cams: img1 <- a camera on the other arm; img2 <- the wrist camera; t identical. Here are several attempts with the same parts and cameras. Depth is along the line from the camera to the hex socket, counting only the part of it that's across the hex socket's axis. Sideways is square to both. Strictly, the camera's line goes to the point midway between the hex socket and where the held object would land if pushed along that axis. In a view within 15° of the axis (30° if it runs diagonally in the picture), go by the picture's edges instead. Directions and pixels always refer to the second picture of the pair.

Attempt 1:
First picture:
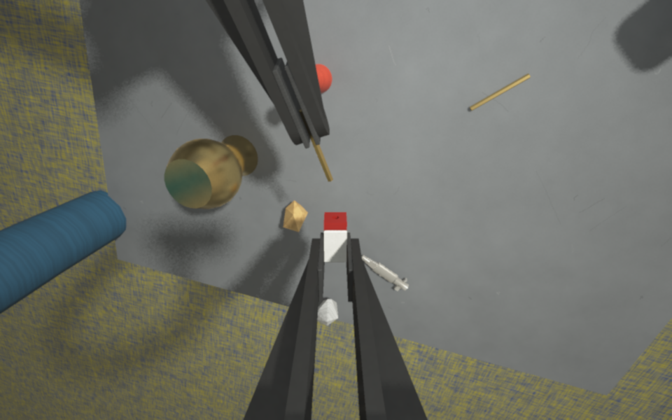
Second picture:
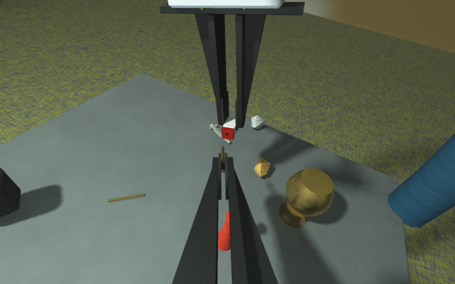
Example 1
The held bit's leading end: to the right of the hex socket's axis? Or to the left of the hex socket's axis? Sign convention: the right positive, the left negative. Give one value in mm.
2
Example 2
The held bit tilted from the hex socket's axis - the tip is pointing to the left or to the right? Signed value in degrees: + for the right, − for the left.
-13
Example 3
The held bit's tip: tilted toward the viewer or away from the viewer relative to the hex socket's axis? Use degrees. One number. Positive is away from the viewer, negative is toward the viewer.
17
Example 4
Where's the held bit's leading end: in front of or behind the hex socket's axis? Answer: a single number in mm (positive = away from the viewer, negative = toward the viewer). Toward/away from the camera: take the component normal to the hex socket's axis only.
-2
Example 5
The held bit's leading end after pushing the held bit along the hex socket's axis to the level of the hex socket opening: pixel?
[229, 133]
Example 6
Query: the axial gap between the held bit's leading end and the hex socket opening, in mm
24 mm

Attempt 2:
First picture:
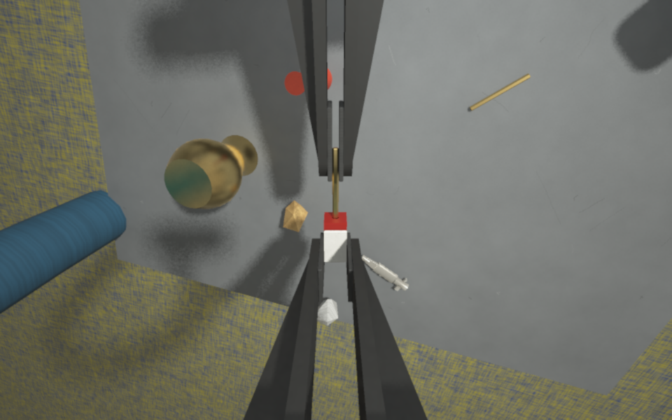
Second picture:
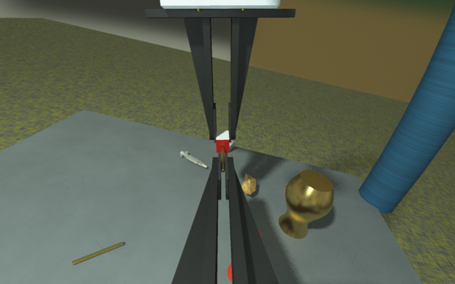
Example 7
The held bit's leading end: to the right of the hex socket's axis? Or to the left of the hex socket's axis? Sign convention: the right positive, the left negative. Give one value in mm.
0
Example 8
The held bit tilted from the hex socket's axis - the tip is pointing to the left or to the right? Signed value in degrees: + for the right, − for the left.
0
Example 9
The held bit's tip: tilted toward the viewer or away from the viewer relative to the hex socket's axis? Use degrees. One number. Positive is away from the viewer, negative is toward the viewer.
0
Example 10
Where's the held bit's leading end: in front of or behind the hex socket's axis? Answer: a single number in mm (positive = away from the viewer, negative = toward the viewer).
0
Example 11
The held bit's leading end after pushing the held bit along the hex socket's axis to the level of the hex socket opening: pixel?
[222, 147]
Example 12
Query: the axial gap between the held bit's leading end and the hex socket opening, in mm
0 mm

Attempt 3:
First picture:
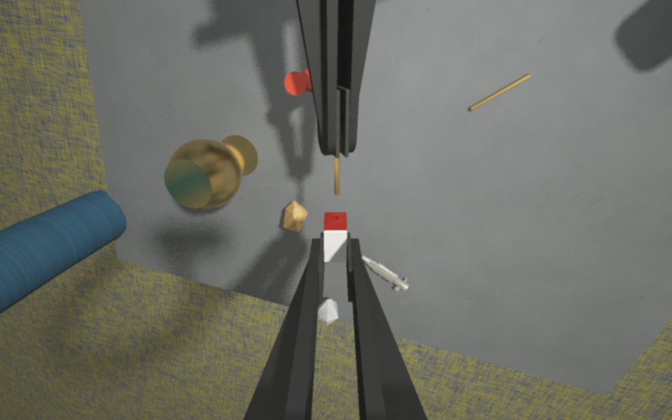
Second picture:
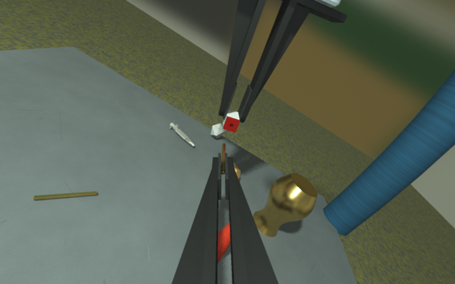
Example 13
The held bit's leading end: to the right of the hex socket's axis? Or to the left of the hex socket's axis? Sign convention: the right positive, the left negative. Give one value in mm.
-9
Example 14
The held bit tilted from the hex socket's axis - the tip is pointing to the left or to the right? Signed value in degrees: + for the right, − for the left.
3
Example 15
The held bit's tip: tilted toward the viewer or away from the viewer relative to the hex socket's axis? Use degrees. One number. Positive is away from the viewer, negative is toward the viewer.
-8
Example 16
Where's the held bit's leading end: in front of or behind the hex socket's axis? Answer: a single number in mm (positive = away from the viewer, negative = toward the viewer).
18
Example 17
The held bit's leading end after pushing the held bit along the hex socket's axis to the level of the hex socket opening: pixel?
[223, 141]
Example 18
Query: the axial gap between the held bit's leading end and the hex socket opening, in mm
5 mm
